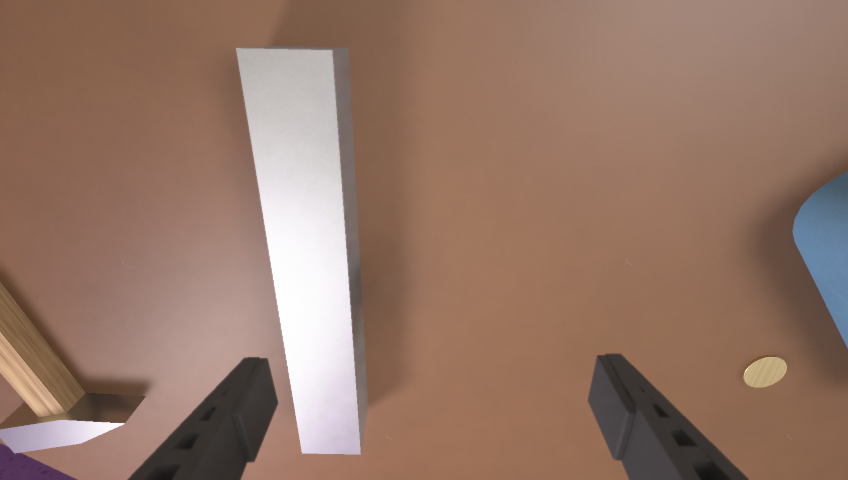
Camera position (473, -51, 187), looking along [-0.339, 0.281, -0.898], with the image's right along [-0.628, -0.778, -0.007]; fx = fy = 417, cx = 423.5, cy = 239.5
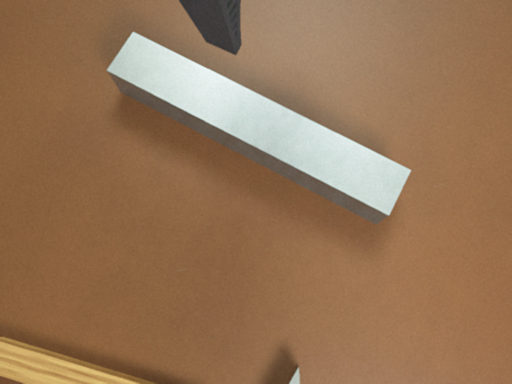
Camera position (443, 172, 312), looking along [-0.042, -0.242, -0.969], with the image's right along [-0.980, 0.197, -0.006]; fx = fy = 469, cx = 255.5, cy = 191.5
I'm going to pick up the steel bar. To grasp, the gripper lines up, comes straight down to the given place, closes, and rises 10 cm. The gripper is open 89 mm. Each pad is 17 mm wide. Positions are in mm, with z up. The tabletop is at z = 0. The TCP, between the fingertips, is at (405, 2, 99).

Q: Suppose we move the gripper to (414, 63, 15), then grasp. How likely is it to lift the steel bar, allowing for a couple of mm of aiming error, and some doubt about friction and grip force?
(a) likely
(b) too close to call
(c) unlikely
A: b

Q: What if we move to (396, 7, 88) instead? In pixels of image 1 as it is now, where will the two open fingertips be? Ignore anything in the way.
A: (292, 379) and (576, 376)

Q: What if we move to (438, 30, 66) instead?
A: (176, 290) and (434, 287)

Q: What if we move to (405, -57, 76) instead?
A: (435, 228) and (743, 223)

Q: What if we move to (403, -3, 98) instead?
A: (290, 374) and (607, 371)

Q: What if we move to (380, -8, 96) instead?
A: (360, 404) and (657, 402)

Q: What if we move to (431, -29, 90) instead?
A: (287, 239) and (634, 234)

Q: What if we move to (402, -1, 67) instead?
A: (314, 314) and (570, 312)

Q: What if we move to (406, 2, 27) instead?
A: (326, 256) and (531, 254)
